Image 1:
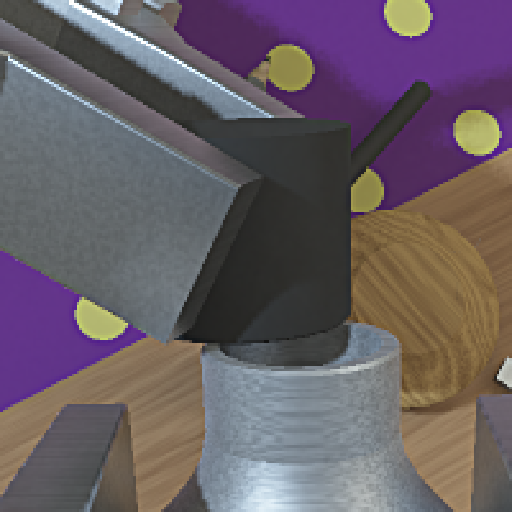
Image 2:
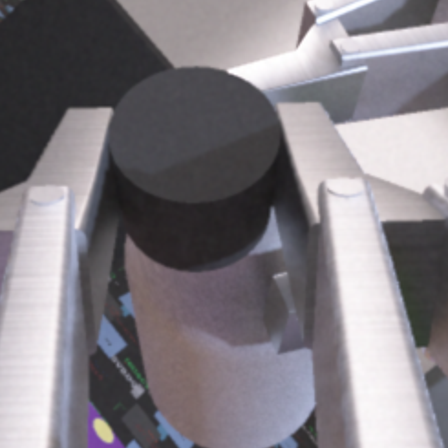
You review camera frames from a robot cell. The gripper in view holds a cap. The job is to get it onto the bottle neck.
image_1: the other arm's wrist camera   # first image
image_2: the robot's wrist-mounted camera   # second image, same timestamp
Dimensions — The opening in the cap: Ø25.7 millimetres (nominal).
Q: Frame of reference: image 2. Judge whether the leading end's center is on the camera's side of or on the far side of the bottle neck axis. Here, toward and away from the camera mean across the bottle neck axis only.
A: Camera's side
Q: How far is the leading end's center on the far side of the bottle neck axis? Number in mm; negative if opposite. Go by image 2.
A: -11.7
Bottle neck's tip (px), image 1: (300, 342)
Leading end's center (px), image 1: (243, 315)
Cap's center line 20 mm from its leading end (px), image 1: (236, 158)
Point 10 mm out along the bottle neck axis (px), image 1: (298, 259)
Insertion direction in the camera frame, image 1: [0.02, 0.92, 0.39]
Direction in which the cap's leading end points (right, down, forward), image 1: [0.02, 0.92, 0.39]
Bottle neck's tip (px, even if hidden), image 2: (248, 157)
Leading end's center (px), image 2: (196, 205)
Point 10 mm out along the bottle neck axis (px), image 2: (250, 126)
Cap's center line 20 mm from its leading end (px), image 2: (194, 143)
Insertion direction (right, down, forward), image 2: [0.02, 0.58, 0.81]
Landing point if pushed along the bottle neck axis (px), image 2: (196, 206)
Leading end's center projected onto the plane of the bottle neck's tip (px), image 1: (243, 316)
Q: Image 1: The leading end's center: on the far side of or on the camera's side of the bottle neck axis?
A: Far side
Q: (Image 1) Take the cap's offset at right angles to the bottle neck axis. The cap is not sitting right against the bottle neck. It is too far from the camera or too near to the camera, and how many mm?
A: Too far from the camera, by 13.6 mm.
